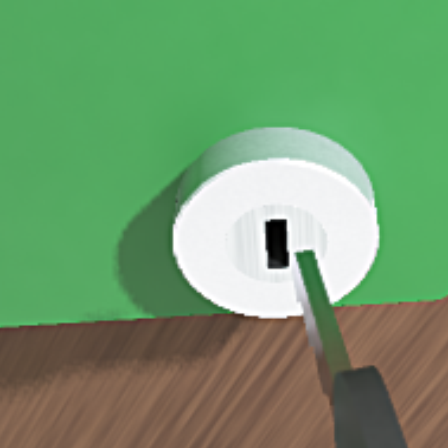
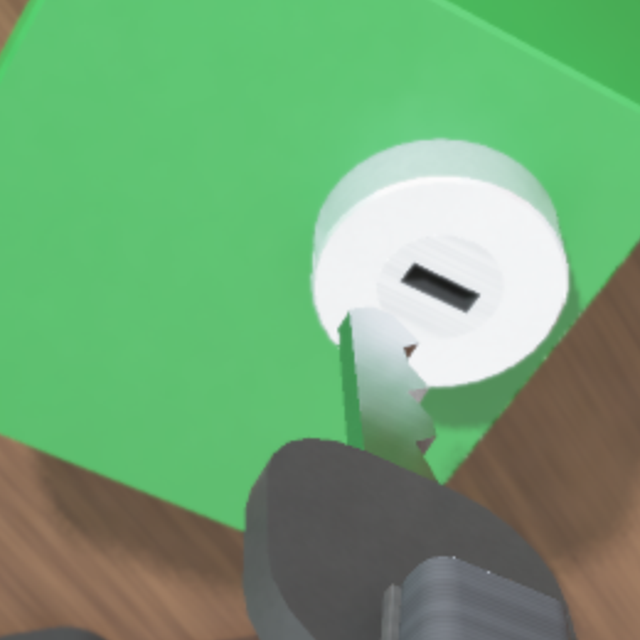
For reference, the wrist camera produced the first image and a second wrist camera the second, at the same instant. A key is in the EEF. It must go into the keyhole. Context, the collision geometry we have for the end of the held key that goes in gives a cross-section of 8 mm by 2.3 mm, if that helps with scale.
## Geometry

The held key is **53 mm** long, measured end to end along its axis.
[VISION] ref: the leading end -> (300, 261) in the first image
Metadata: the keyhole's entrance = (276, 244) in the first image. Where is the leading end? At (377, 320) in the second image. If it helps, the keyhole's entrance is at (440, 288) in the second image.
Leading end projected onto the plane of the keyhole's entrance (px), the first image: (297, 185)
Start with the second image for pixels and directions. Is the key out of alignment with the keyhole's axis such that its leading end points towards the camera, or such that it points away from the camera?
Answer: Away
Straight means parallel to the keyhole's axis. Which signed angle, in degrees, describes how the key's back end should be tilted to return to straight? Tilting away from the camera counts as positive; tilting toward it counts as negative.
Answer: +8°
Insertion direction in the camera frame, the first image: [-0.12, -0.56, 0.82]
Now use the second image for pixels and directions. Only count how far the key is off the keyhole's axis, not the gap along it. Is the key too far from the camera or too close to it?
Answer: Too close to the camera, by 8.1 mm.
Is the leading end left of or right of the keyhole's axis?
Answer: Left
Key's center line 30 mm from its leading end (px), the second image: (403, 508)
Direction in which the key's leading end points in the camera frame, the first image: [-0.28, -0.53, 0.80]
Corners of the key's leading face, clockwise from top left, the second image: (373, 305), (394, 316), (382, 334), (361, 324)
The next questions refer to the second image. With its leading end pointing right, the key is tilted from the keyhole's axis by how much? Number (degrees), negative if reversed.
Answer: -4
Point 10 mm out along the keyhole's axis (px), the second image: (444, 345)
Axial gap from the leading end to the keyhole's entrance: 15.7 mm
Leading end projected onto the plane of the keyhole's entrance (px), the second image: (376, 229)
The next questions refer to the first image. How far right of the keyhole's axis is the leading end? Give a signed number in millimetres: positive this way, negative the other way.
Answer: 2.9
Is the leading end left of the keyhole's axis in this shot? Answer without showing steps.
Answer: No
